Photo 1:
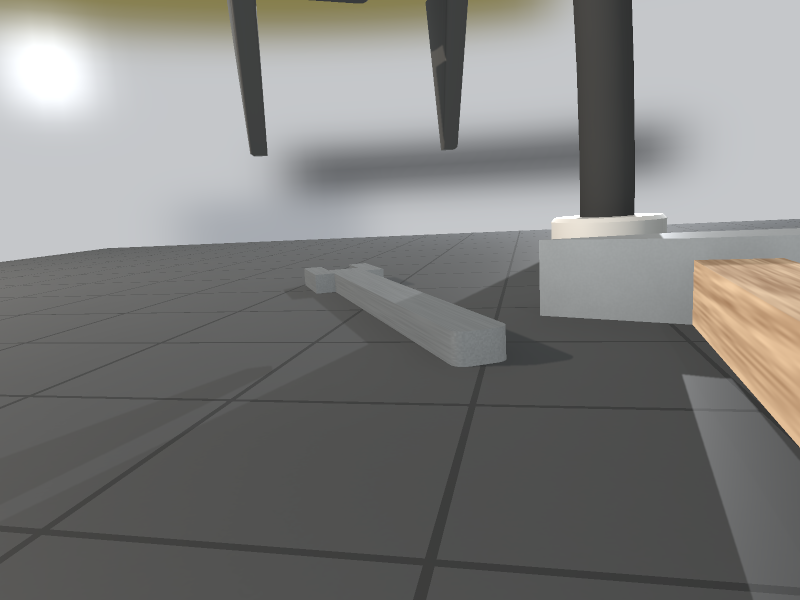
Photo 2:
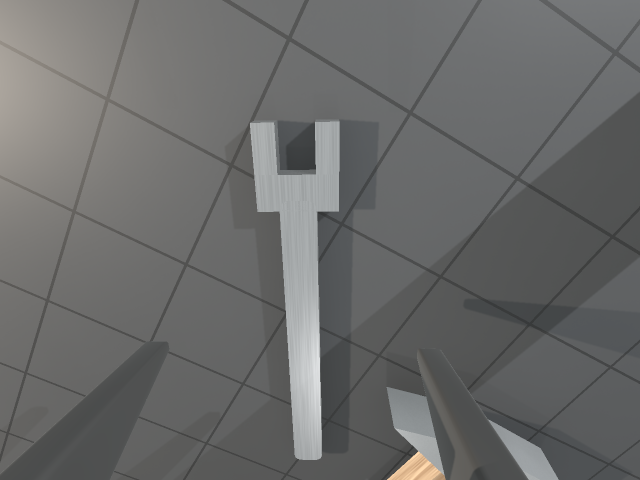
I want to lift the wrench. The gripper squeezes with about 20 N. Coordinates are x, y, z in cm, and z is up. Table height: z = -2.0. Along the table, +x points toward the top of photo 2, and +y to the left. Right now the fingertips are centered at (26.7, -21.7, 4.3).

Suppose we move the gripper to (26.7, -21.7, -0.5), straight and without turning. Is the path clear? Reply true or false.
true

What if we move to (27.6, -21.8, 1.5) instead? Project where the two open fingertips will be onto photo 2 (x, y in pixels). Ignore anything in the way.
(196, 276) and (404, 281)

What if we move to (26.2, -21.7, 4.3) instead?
(171, 358) and (415, 365)

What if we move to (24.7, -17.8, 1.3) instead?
(110, 334) and (297, 339)

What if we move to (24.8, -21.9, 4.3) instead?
(183, 393) and (416, 400)

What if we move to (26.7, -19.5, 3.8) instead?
(106, 335) and (344, 341)
